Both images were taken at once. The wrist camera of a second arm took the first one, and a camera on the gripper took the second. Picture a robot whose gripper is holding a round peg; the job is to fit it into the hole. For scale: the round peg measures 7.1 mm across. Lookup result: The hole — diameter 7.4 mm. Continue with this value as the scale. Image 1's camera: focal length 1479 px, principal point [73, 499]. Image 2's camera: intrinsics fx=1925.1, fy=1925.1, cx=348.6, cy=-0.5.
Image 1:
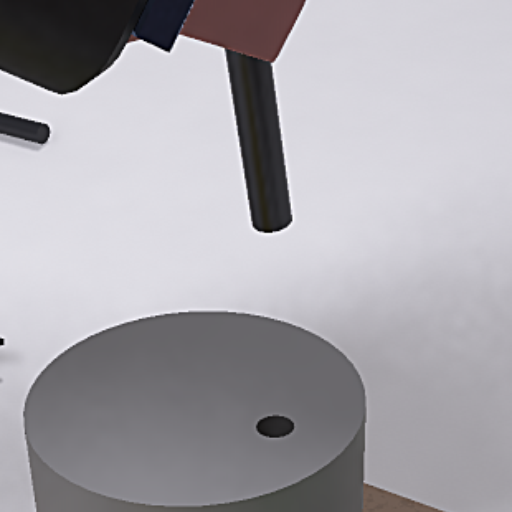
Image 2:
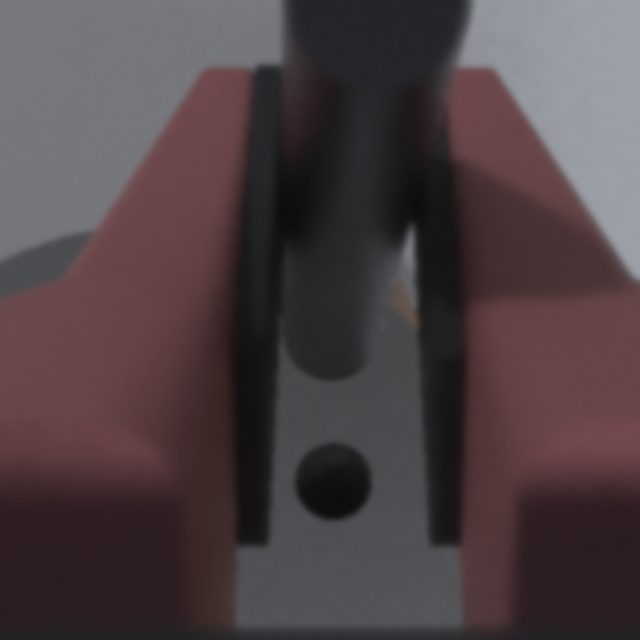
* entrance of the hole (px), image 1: [275, 426]
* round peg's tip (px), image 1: [272, 220]
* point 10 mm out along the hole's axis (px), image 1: [274, 383]
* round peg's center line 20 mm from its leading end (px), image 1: [257, 120]
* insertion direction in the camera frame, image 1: [0.10, 0.78, 0.61]
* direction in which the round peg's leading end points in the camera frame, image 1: [0.21, 0.71, 0.68]
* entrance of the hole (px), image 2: [333, 481]
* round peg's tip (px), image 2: [331, 332]
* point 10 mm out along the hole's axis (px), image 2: [332, 453]
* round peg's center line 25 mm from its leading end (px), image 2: [340, 263]
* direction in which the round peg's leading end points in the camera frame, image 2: [-0.03, 0.33, 0.94]
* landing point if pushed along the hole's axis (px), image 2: [335, 481]
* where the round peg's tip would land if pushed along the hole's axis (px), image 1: [275, 426]
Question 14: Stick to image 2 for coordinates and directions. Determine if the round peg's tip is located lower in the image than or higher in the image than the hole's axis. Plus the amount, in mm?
0.0 mm
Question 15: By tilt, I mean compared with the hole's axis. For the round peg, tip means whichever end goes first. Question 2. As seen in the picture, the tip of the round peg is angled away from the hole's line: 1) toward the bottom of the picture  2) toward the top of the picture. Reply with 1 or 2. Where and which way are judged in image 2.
2
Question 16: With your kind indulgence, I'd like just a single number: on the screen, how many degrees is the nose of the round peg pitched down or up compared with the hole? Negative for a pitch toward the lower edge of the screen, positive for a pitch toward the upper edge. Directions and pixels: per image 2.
+8°
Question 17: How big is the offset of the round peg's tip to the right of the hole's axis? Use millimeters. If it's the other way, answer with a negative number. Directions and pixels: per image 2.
0.1
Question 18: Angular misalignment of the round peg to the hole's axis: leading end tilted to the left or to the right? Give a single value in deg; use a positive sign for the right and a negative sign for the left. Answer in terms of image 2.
-2
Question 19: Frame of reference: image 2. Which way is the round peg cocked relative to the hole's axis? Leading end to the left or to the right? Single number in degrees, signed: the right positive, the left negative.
-2
